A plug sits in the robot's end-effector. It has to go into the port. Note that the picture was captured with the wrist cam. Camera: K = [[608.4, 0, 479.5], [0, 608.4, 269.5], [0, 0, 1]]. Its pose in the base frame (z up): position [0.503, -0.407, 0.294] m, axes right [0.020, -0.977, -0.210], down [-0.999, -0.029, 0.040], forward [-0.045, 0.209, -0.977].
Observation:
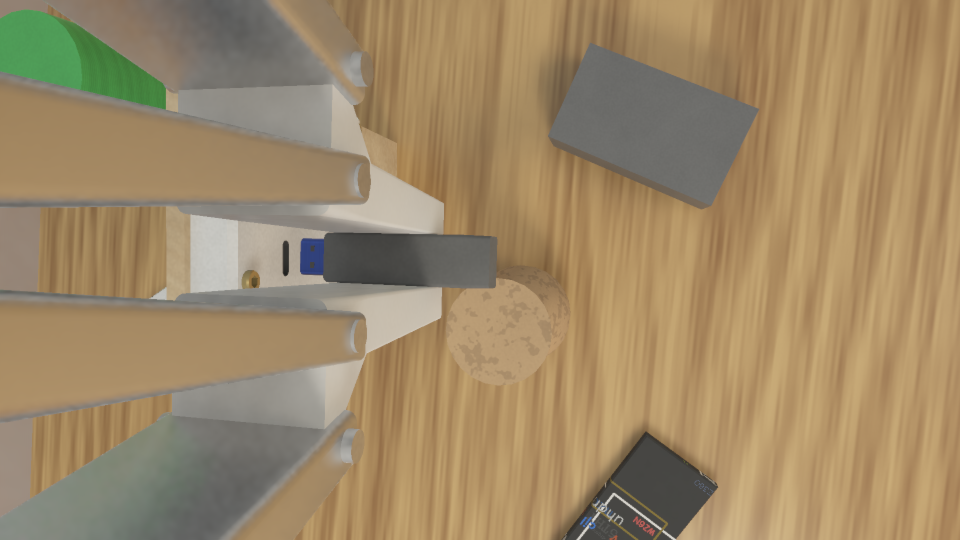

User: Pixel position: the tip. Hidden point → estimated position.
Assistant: x=302, y=256
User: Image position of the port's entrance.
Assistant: x=285, y=258
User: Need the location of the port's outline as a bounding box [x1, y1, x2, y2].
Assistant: [282, 240, 289, 276]
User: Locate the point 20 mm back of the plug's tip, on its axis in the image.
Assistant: x=382, y=258
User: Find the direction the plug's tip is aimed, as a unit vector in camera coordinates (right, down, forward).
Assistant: [-0.95, -0.03, 0.30]
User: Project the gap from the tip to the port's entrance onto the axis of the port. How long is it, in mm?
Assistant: 12 mm
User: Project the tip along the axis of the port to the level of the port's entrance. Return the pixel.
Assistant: x=256, y=255
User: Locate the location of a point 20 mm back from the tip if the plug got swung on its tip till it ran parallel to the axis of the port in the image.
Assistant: x=386, y=258
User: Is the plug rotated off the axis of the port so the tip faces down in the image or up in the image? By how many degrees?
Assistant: 0°
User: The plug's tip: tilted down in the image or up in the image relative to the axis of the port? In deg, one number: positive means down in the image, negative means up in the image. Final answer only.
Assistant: 0
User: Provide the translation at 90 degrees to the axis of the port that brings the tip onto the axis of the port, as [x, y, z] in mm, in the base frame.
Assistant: [-1.0, 0.0, -13.0]
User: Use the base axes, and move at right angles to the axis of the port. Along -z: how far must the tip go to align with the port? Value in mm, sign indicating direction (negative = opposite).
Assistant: 13
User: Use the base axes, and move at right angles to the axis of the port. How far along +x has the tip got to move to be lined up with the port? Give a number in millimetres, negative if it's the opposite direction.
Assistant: -1
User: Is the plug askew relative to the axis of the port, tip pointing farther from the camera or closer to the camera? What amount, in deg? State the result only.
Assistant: 5° farther
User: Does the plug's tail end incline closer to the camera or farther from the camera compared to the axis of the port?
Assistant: closer
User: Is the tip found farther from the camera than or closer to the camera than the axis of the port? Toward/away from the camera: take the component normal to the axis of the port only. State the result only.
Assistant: closer
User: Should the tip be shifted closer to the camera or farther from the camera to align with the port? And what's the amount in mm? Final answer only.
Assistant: 13 mm farther
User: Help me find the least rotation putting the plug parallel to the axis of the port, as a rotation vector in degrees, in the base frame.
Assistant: [5, 0, 0]
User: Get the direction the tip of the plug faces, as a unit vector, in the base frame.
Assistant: [0.00, 1.00, -0.09]
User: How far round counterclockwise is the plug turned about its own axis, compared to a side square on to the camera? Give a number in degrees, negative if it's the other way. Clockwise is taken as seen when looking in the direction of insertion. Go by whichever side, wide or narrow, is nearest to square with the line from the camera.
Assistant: 0
